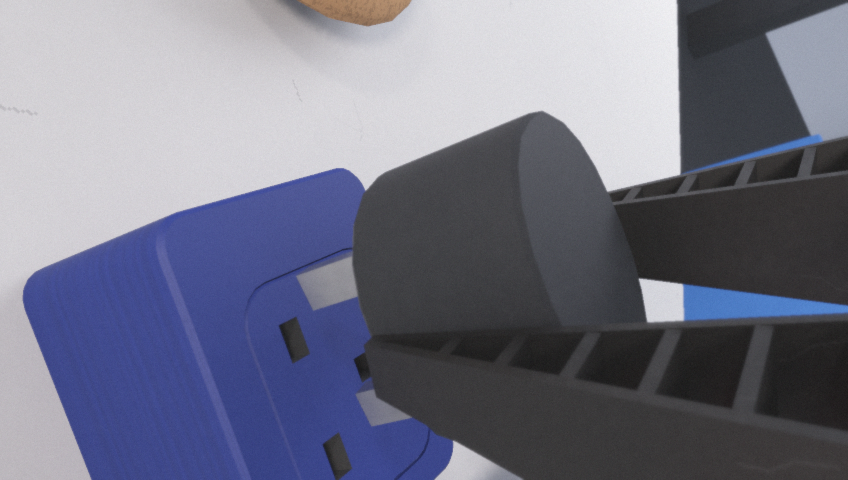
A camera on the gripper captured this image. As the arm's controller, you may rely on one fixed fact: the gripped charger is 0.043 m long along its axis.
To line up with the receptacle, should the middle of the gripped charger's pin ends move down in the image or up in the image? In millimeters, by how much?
down, 9 mm
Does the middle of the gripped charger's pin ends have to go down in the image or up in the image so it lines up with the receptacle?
down
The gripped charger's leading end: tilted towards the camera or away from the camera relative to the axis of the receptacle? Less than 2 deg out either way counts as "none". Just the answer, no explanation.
towards
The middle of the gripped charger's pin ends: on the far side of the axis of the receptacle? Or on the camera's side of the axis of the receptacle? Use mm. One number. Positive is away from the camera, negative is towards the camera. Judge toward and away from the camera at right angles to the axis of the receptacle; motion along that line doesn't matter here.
-3
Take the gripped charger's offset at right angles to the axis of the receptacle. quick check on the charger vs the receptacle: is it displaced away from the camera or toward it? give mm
toward the camera, 3 mm
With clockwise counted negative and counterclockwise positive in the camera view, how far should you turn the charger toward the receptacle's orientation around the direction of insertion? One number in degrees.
-8°
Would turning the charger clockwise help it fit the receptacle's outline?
Yes.
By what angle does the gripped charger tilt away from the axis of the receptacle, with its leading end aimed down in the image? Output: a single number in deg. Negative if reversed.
3
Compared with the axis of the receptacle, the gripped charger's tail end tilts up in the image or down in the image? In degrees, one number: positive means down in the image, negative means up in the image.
-3
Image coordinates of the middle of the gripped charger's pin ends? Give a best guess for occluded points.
[363, 322]
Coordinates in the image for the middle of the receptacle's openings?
[348, 377]
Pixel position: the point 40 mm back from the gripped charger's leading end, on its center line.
[571, 260]
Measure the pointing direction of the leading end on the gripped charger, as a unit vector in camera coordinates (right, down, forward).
[-0.83, 0.29, 0.48]
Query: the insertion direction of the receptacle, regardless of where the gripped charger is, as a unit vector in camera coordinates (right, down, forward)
[-0.80, 0.24, 0.55]
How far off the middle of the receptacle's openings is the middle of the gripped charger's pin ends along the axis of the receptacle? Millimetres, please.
9 mm
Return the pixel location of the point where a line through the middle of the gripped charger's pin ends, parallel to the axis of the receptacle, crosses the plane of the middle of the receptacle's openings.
[326, 331]
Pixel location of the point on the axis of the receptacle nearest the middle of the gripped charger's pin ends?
[385, 370]
